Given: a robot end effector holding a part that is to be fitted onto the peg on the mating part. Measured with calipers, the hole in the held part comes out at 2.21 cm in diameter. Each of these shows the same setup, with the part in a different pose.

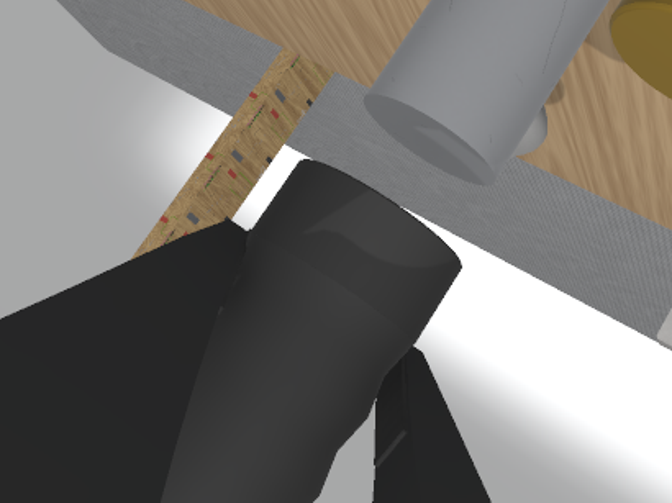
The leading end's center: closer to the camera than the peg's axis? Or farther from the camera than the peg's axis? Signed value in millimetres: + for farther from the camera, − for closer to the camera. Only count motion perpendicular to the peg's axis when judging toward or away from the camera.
0.0

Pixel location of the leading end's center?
(380, 214)

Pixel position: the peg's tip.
(428, 140)

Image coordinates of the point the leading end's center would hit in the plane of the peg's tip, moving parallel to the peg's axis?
(428, 140)

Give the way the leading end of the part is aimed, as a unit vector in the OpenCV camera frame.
[0.54, -0.80, 0.25]

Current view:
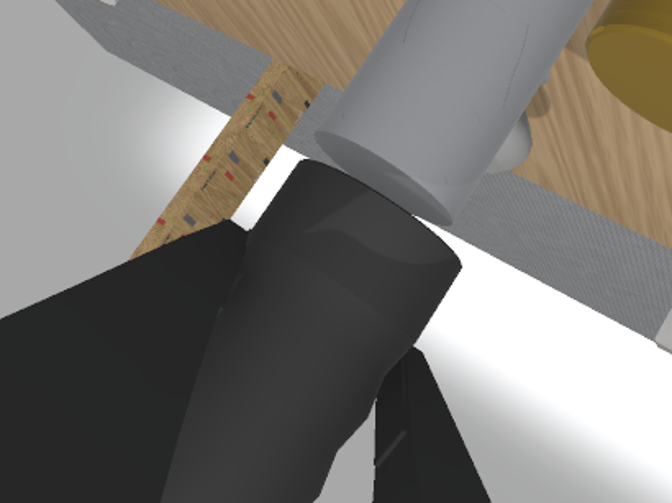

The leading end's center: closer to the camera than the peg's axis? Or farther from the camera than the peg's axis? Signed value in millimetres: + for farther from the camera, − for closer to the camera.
+6.0

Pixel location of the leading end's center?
(380, 214)

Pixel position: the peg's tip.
(382, 179)

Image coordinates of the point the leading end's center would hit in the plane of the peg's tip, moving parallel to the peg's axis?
(392, 196)

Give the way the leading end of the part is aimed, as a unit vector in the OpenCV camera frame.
[0.54, -0.80, 0.25]

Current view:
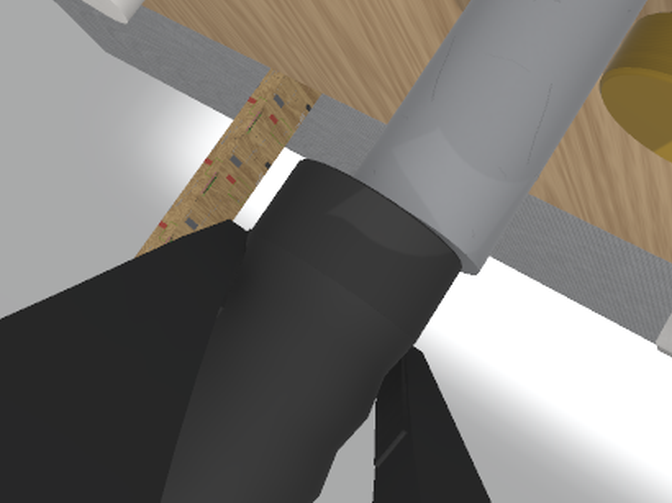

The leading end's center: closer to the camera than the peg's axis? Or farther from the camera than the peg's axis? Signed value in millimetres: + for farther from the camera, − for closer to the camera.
-0.8

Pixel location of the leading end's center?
(380, 214)

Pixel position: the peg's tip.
(410, 230)

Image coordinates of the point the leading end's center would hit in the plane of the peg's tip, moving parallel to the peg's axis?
(382, 210)

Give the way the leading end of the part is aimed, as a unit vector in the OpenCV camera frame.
[0.54, -0.80, 0.25]

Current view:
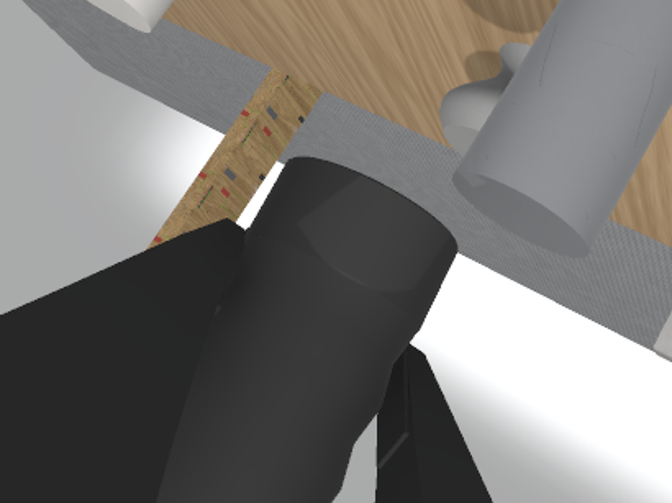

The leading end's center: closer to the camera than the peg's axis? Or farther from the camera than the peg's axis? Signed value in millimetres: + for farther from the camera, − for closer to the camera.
-1.0

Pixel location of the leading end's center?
(372, 206)

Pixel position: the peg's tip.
(519, 215)

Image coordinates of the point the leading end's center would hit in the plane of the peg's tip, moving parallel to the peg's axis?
(409, 146)

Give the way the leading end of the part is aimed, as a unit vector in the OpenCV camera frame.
[0.45, -0.83, 0.33]

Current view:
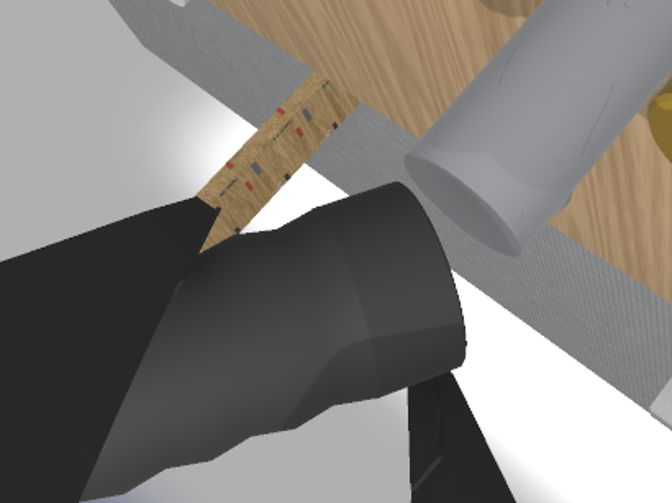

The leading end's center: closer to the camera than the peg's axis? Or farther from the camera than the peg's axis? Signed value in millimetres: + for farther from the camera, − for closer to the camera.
-4.5

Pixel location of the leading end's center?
(426, 273)

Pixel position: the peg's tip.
(461, 206)

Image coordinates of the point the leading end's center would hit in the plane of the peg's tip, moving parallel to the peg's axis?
(479, 211)

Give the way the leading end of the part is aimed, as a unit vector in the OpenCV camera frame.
[0.93, -0.29, 0.25]

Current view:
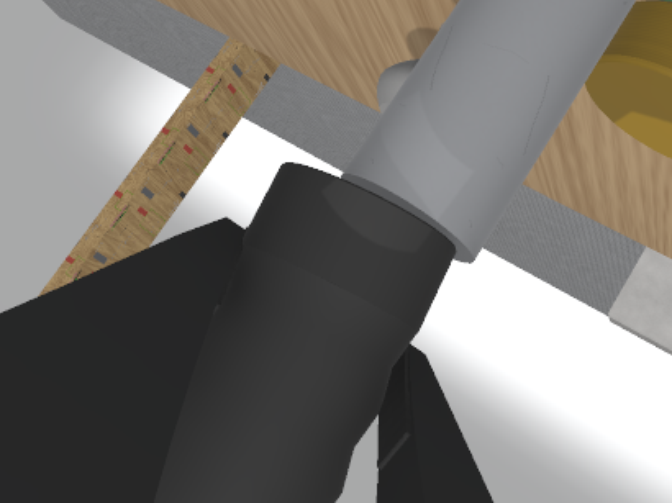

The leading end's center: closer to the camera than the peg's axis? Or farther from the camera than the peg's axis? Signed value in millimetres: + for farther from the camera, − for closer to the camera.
-1.4

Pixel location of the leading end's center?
(368, 207)

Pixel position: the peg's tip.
(406, 219)

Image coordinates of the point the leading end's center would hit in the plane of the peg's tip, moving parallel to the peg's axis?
(376, 196)

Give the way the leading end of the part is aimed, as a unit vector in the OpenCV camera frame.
[0.44, -0.87, 0.23]

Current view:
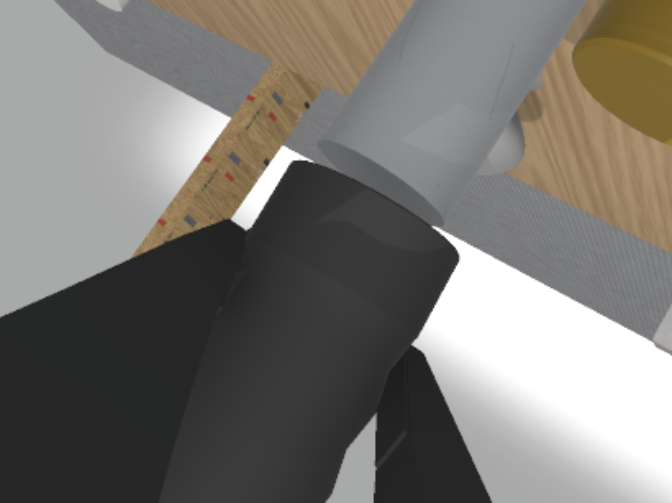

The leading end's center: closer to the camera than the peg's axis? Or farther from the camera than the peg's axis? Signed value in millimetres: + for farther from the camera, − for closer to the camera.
-6.2

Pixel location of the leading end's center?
(375, 210)

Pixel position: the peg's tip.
(380, 184)

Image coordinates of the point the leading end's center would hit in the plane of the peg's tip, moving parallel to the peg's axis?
(393, 182)

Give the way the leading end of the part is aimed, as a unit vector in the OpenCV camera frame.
[0.49, -0.83, 0.25]

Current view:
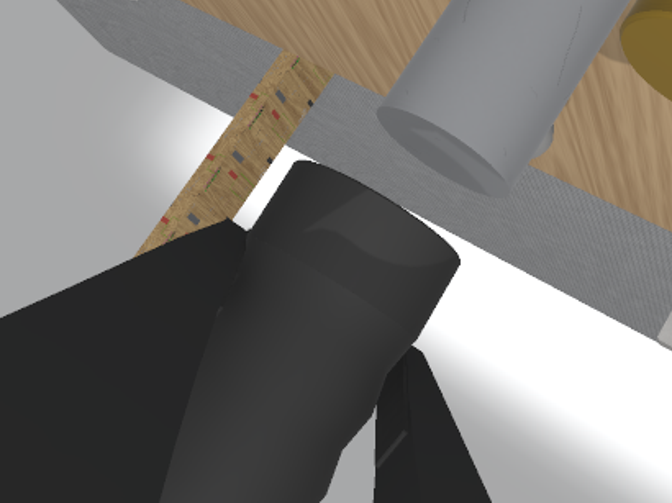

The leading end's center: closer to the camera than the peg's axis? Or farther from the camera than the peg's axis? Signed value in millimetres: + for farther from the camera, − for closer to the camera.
+0.7

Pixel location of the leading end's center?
(377, 212)

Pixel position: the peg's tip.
(441, 153)

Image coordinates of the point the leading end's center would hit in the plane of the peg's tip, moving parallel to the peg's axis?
(423, 142)

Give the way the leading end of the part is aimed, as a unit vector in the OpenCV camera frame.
[0.51, -0.82, 0.25]
